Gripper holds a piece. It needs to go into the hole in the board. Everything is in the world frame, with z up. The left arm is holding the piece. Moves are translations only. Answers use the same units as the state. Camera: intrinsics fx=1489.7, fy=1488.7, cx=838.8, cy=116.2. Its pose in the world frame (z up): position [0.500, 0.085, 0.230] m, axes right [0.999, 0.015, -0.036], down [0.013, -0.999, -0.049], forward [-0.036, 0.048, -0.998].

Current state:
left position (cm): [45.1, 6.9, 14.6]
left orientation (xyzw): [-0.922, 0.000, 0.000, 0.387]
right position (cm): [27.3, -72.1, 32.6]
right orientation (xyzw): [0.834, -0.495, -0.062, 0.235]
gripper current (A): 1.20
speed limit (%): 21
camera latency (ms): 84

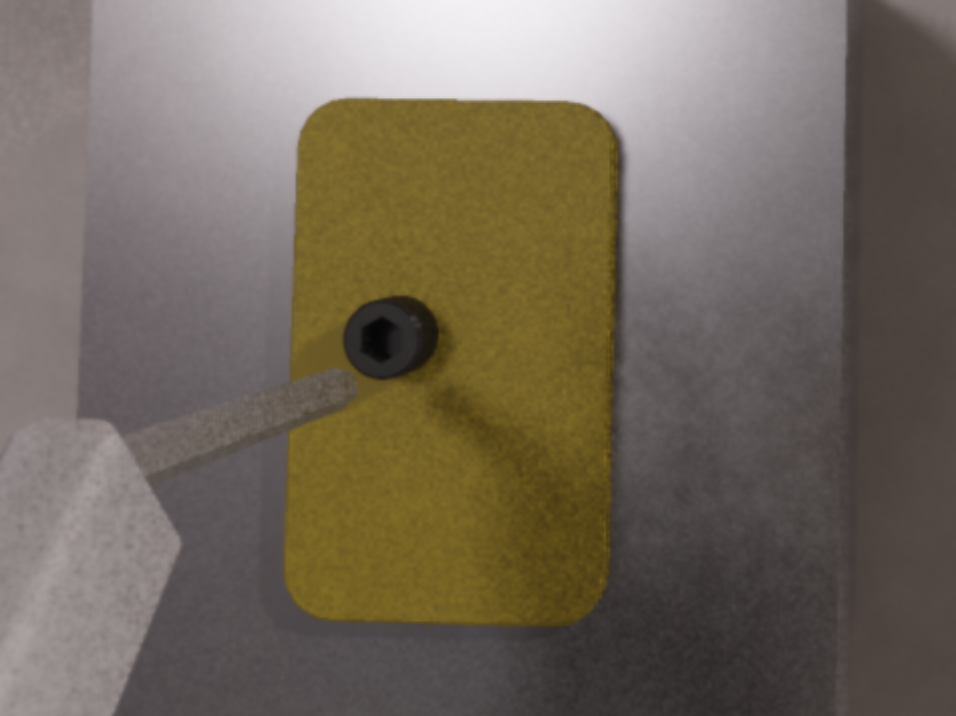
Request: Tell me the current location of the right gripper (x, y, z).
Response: [27.3, -72.1, 32.6]
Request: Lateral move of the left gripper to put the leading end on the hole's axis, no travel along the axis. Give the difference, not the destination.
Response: [0.0, 0.3, 0.0]
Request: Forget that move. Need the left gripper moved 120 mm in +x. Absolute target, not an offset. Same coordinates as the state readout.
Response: [57.1, 6.9, 14.6]
